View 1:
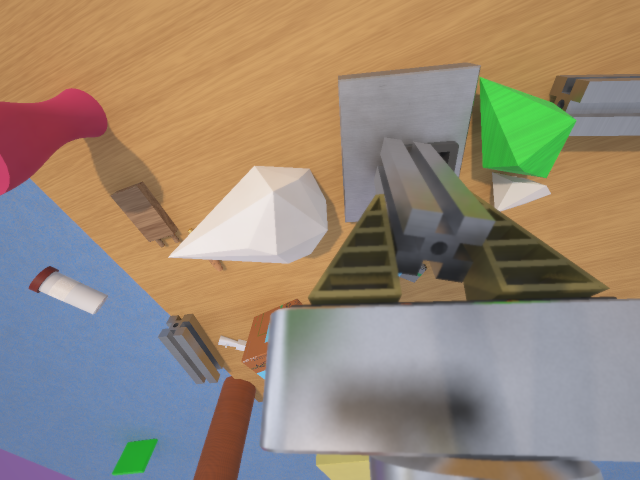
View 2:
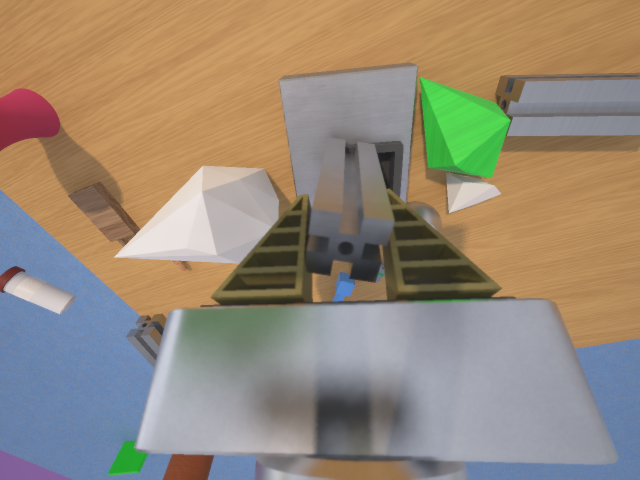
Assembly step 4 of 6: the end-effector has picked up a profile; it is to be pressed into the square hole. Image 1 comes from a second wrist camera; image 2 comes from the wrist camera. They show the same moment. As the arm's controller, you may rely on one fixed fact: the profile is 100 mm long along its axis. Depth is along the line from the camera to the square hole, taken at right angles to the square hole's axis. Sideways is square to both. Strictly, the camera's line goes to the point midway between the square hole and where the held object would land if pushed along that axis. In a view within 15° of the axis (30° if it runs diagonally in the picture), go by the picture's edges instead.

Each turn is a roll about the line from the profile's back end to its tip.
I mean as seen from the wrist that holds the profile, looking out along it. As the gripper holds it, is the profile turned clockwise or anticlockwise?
Clockwise
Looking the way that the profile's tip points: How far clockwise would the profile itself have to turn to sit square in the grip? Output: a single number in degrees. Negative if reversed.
-12
